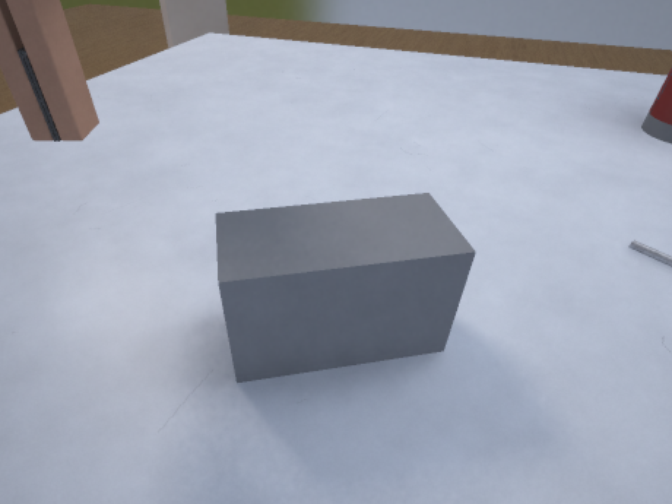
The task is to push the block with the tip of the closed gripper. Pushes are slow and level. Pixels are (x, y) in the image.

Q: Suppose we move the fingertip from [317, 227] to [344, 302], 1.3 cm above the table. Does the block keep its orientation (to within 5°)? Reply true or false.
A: false
